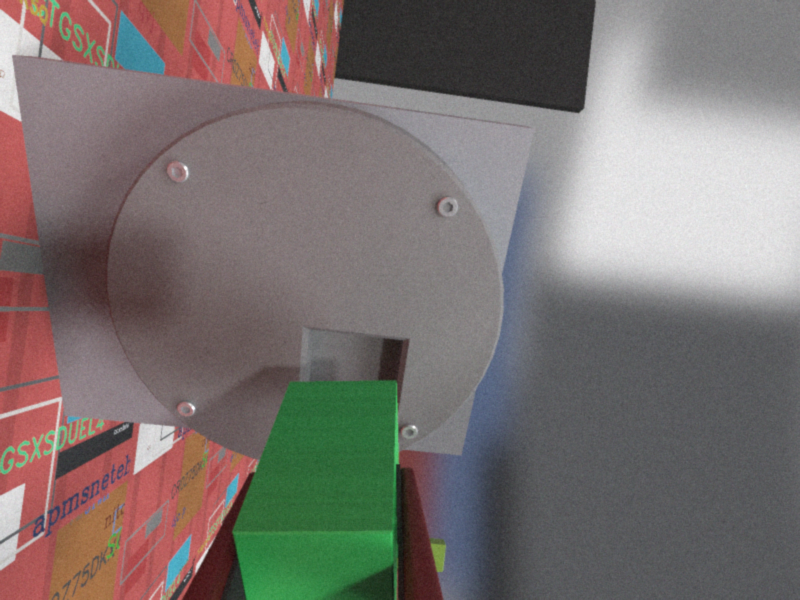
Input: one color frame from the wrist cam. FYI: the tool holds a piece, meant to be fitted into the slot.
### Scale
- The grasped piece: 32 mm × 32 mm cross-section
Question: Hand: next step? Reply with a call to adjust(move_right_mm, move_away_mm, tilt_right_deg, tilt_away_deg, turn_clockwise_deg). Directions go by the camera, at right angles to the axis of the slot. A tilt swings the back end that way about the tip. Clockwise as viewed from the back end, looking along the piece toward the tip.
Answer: adjust(-0.4, -0.1, 1, 0, 9)
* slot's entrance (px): (351, 378)
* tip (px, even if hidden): (346, 424)
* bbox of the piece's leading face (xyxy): [291, 380, 397, 464]
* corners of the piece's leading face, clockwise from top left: (291, 381), (395, 380), (397, 463), (301, 464)
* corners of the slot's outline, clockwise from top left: (308, 332), (403, 342), (391, 420), (302, 411)
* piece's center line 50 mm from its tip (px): (323, 561)
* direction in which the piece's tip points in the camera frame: [0.01, -0.39, 0.92]
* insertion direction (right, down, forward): [-0.01, -0.39, 0.92]
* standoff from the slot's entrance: 26.6 mm
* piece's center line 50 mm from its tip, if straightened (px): (327, 562)
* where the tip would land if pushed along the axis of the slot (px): (352, 378)
